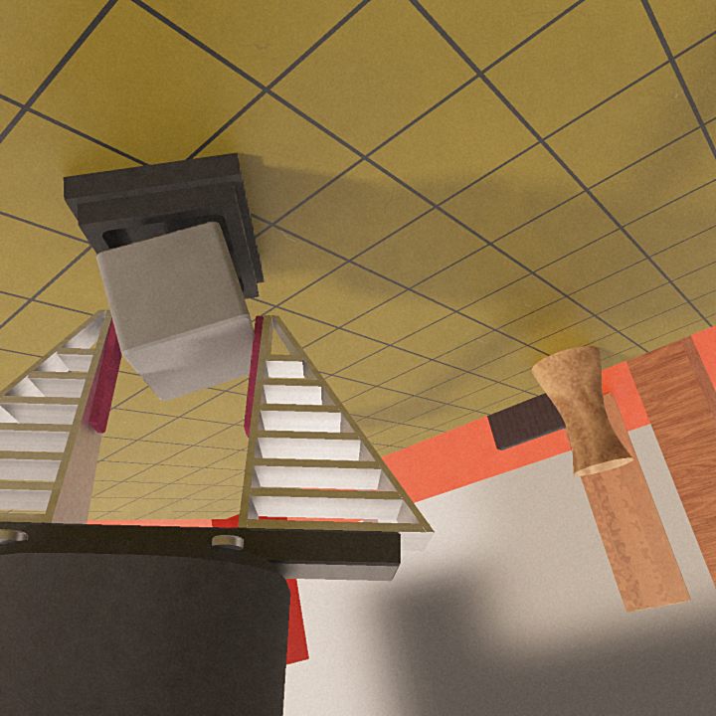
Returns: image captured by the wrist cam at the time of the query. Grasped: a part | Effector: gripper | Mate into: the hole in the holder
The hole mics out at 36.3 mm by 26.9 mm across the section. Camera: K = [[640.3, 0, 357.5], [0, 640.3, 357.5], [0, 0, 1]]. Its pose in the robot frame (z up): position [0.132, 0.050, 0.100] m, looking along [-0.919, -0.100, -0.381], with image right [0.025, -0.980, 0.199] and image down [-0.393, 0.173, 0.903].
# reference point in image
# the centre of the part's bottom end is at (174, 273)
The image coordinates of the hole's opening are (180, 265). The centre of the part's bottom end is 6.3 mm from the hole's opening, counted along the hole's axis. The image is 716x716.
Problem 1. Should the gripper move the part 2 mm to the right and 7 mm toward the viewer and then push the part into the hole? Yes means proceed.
No. That move goes the wrong way. Swing the part's tail end 9 degrees to the left and 3 degrees toward the viewer, pivoting on its leading end. Shift the part 2 mm to the right and 7 mm away from the viewer. Then guide it straight in.
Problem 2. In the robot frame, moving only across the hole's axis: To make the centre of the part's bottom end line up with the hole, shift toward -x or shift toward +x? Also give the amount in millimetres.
-x, 7 mm
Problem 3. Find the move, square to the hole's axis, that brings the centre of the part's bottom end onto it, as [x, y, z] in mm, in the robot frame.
[-6.8, -0.5, 0.0]
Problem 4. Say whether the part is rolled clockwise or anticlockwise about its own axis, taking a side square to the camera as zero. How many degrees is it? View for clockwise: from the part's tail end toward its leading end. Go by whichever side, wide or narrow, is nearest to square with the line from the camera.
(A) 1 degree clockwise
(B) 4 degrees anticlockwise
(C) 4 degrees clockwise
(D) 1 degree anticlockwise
B
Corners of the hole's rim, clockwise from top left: (99, 231), (223, 213), (245, 293), (146, 309)
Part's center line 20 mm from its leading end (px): (197, 350)
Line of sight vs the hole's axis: 57 degrees
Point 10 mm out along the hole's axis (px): (184, 301)
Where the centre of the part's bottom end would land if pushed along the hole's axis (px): (171, 250)
